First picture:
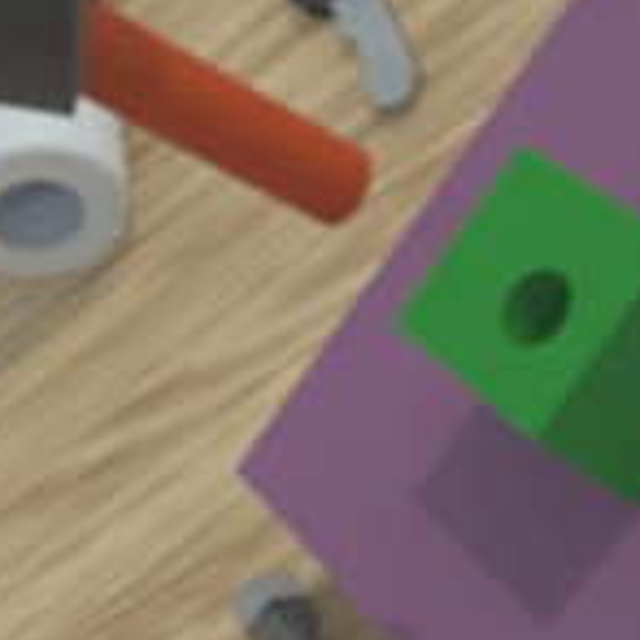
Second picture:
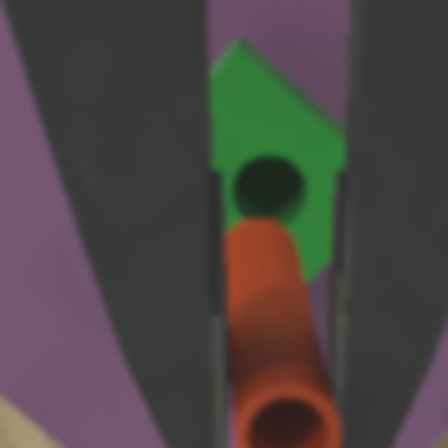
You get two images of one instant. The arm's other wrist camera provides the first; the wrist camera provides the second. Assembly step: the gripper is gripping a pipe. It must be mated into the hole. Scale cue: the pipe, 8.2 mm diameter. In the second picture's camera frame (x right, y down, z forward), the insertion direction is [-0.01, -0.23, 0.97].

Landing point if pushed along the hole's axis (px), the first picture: [513, 304]
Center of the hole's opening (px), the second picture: [269, 191]
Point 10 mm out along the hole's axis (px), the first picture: [472, 264]
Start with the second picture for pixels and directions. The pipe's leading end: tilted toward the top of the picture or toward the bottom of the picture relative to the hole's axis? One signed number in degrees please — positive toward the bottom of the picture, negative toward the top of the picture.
-4
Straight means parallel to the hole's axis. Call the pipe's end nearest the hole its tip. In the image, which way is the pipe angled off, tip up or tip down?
Tip up
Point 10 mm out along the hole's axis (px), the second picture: [269, 205]
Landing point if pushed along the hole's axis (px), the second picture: [260, 215]
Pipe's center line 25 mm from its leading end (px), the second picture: [270, 328]
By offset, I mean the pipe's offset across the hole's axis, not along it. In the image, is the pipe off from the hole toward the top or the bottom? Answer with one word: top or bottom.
bottom
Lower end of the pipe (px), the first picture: [341, 185]
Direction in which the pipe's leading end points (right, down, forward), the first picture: [0.78, 0.43, 0.45]
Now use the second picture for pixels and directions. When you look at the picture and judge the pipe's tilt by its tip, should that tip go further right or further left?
The tip should go further right.
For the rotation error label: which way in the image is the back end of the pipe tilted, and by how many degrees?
Right, 3°
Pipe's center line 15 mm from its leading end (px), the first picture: [223, 122]
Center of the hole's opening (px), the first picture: [535, 307]
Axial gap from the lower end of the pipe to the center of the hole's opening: 26.4 mm
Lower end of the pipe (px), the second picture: [258, 258]
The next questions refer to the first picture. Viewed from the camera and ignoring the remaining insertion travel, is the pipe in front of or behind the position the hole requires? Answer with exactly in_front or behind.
behind
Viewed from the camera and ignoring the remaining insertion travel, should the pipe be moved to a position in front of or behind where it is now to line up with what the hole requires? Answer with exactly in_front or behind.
in_front
